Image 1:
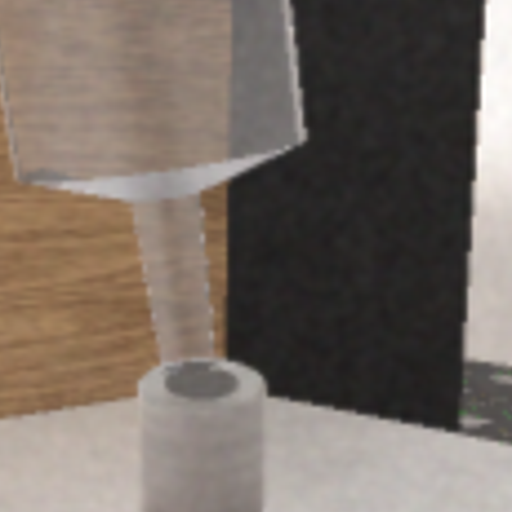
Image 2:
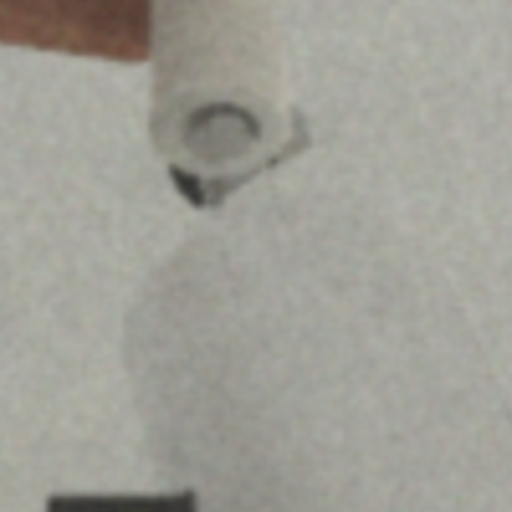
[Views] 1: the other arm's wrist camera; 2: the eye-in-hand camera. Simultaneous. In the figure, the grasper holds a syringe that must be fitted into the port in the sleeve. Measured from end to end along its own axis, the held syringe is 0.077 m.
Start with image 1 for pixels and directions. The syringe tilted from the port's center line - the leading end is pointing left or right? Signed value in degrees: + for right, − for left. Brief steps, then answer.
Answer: Leading end at [188, 367]
20 mm back along its center line: [155, 126]
If it were straight, that would be at [187, 134]
The difference has a component of 32.9 px left
At about 12.65 px/mm, that's 32.9 / 12.65 = 2.6 mm
Its back end leans asin(2.6 / 20) = 7° that way, so its leading end points right
Final answer: 7
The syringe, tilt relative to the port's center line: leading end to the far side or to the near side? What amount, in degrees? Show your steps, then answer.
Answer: If it were straight, the syringe would be seen about 66° from end-on
It's seen about 78° from end-on
Its back end leans 78 - 66 = 12° to the far side, so its leading end points to the near side
Final answer: Near side, 12°
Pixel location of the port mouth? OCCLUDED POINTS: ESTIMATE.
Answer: [202, 382]
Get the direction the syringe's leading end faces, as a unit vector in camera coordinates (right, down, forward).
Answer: [0.13, 0.94, 0.32]
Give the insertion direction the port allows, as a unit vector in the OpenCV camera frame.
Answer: [0.00, 0.86, 0.51]
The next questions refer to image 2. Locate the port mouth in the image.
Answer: [220, 132]
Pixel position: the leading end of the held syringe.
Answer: [218, 137]
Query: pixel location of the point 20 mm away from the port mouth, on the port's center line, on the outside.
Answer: [224, 342]
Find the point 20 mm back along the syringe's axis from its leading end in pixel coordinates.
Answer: [293, 337]
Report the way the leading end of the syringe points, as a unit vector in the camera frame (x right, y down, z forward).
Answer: [-0.32, -0.57, 0.76]
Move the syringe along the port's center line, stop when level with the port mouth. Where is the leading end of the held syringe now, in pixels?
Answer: [218, 120]
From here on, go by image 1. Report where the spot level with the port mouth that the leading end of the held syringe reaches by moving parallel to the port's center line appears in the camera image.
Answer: [188, 386]
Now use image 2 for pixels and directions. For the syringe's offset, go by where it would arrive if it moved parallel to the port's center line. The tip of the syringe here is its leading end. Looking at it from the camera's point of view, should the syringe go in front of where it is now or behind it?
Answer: behind
